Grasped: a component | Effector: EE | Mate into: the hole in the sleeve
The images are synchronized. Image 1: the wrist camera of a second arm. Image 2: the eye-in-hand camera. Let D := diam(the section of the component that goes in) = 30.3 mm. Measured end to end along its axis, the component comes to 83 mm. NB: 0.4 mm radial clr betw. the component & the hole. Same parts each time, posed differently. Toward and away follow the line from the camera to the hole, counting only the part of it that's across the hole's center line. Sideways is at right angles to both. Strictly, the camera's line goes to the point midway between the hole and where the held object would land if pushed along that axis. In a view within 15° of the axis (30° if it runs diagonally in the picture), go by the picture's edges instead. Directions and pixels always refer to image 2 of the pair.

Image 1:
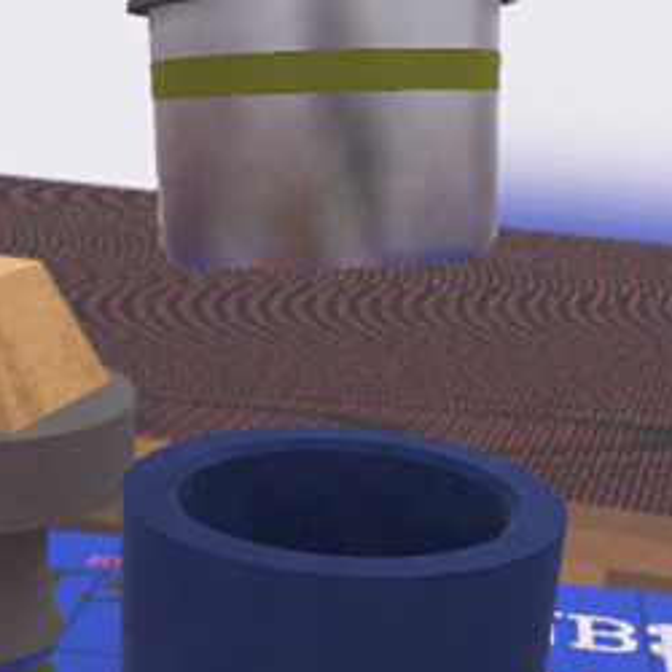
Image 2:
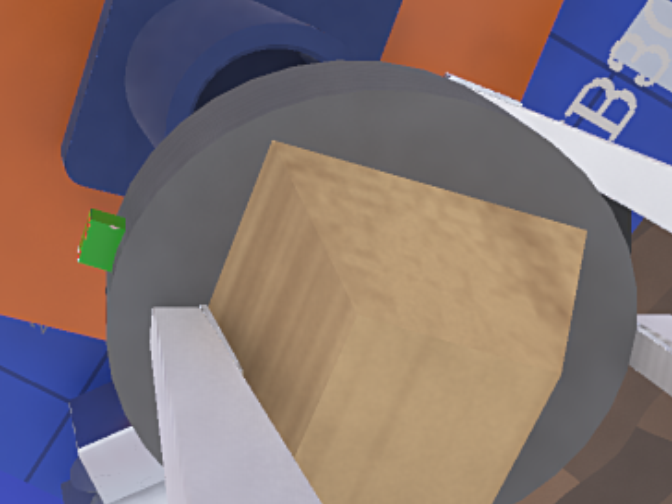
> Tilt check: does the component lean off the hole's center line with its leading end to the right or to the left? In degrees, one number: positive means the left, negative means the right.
-7
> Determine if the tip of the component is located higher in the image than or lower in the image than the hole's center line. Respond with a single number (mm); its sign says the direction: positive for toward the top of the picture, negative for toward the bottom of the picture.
-0.7
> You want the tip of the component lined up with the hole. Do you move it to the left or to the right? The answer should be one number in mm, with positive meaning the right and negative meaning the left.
6.0
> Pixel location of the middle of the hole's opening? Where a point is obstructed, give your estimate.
(271, 128)
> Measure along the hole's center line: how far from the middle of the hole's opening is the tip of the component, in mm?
20.6 mm

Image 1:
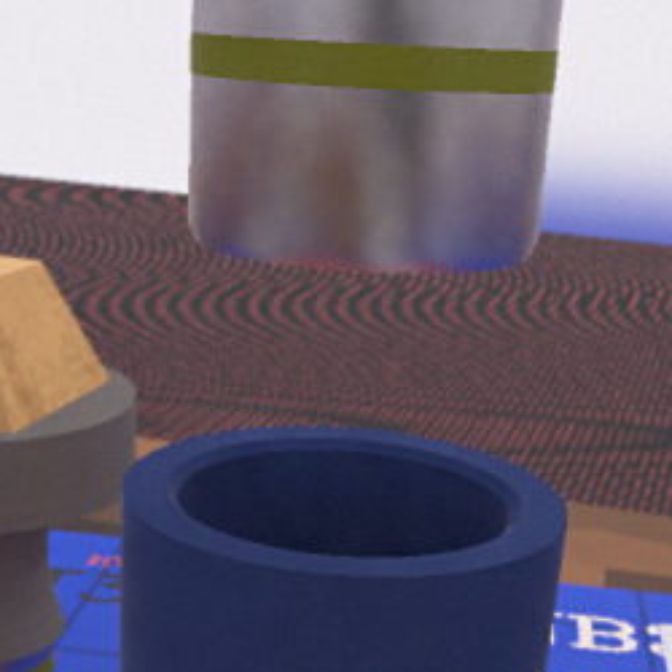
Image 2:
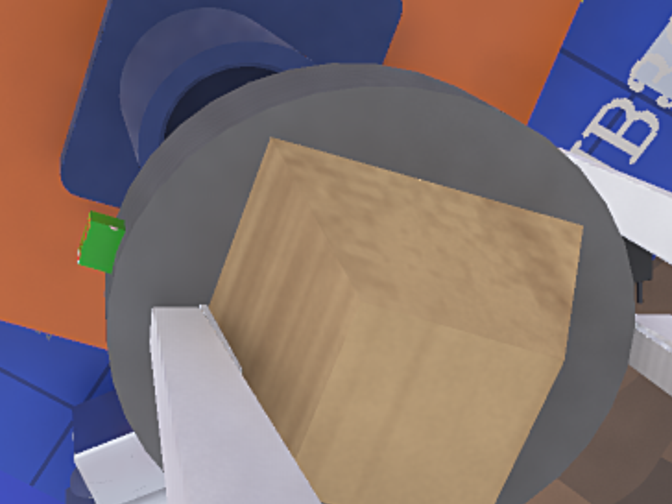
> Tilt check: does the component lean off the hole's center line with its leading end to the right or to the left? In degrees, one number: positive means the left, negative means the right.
-2
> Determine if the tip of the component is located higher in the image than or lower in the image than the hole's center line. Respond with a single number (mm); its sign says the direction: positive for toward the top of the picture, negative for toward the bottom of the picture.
0.0
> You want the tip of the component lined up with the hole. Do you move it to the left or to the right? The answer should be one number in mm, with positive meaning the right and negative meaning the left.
0.3
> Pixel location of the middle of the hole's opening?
(243, 145)
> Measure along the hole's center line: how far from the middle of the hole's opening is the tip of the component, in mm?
22.4 mm

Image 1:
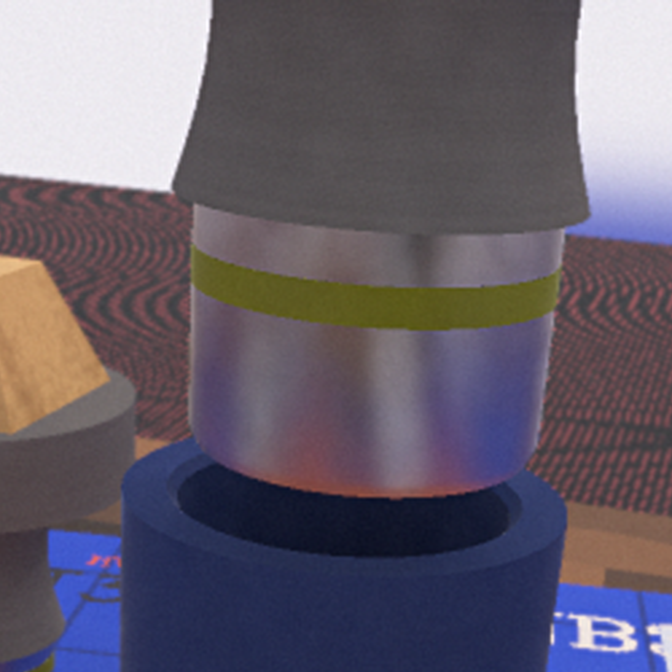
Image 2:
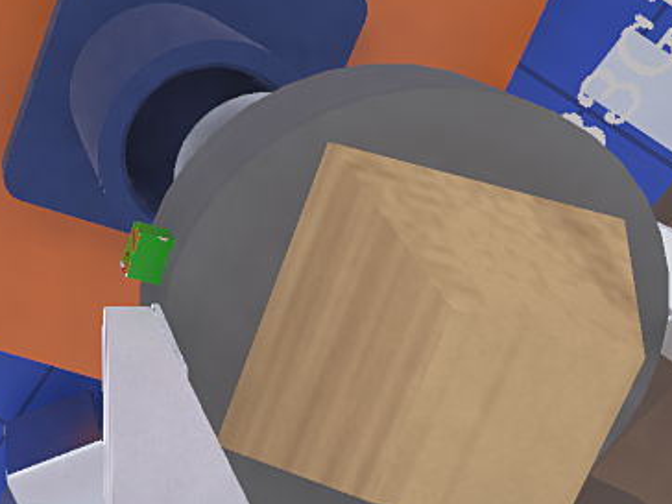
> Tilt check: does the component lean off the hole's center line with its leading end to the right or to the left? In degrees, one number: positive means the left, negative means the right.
0
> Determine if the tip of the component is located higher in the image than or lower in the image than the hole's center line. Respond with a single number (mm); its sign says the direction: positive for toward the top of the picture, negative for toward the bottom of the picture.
-2.1
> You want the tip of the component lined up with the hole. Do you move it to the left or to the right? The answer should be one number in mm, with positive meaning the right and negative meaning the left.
-6.7
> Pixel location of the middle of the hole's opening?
(211, 152)
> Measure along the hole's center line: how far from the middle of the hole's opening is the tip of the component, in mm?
7.0 mm

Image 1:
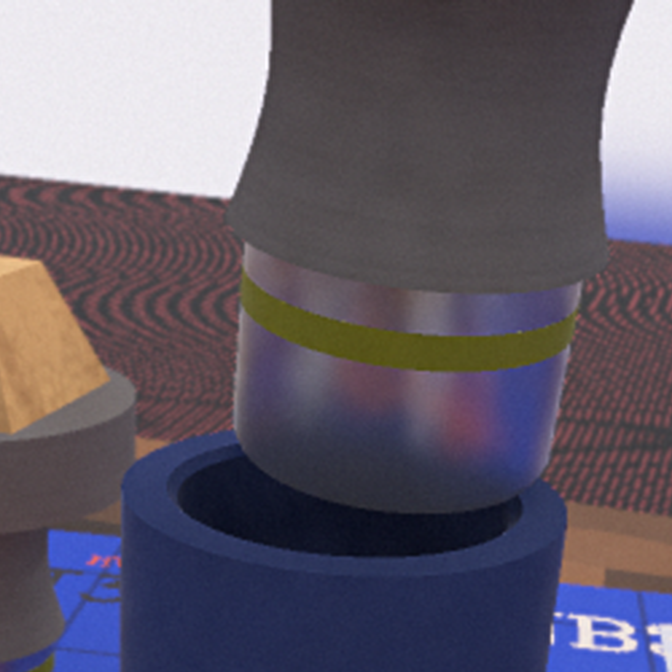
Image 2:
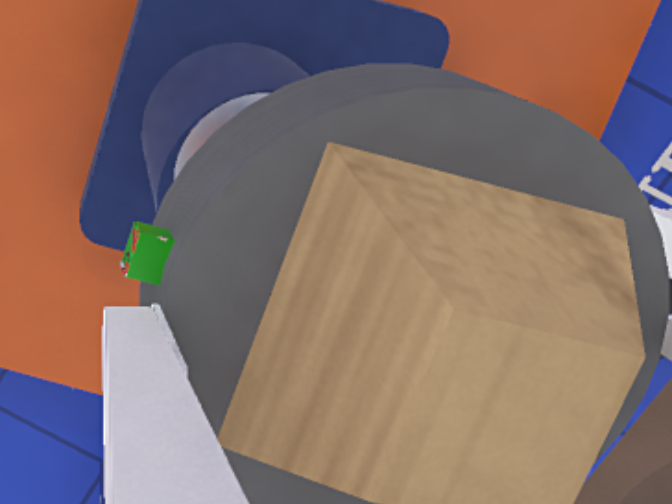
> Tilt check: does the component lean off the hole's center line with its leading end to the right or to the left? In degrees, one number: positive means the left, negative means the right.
5
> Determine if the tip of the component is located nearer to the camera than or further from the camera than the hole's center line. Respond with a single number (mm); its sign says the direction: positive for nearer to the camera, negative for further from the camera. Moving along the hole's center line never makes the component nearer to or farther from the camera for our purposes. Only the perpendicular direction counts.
6.8
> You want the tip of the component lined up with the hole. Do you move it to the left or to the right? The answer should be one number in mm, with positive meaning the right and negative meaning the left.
0.0
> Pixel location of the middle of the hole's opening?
(273, 201)
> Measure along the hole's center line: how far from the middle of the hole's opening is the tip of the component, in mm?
3.0 mm

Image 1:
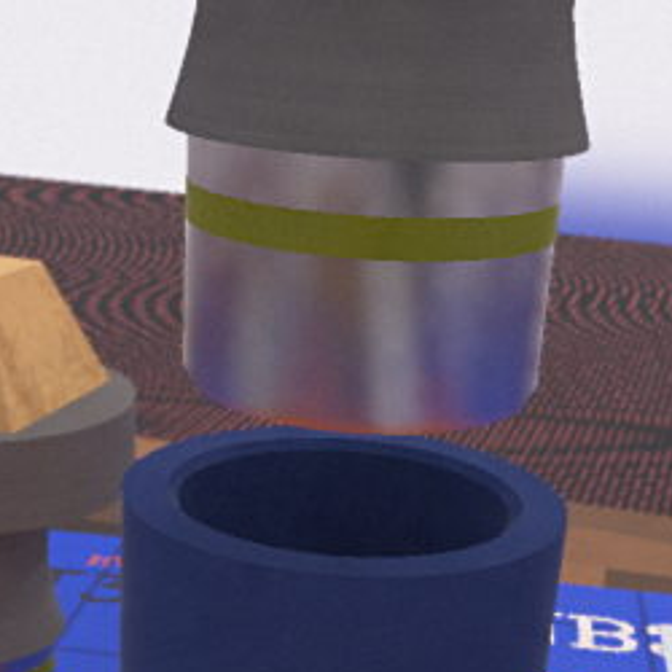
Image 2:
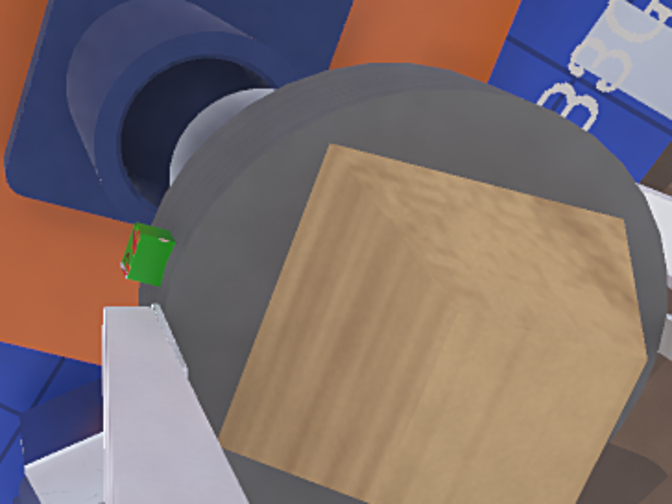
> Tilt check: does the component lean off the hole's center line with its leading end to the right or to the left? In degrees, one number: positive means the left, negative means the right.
0
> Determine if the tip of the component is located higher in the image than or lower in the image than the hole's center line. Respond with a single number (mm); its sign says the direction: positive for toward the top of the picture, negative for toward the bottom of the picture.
-2.0
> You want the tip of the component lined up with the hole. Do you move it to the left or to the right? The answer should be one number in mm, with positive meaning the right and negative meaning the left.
-5.9
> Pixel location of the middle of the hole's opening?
(204, 141)
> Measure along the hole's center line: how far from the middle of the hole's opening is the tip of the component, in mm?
12.0 mm

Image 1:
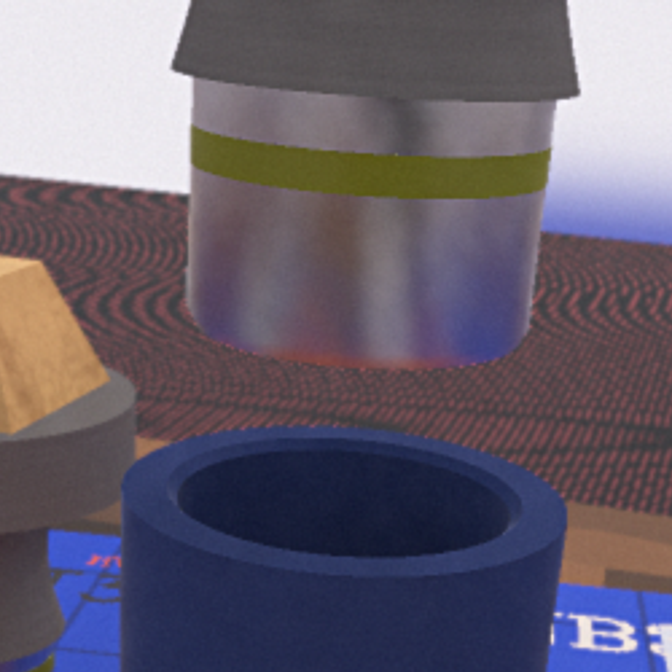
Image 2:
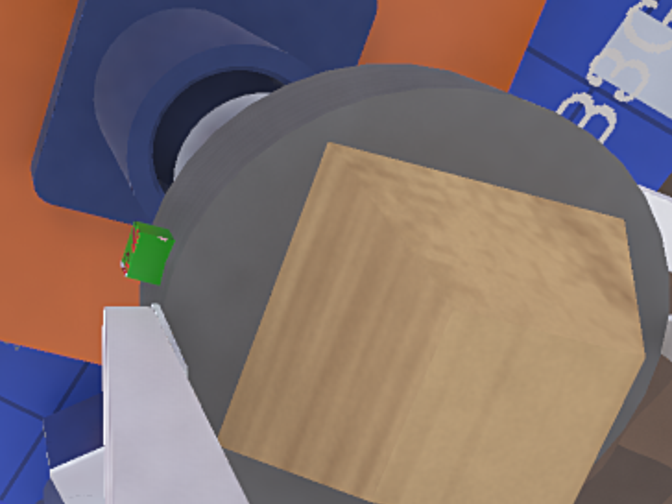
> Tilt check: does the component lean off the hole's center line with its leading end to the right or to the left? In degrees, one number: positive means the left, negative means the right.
0
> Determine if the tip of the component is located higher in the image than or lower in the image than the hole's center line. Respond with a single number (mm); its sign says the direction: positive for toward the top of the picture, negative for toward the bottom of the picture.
0.0
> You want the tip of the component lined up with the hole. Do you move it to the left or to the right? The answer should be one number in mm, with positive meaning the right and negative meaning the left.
0.0
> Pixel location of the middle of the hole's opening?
(235, 151)
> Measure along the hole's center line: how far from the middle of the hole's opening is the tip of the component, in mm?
15.4 mm
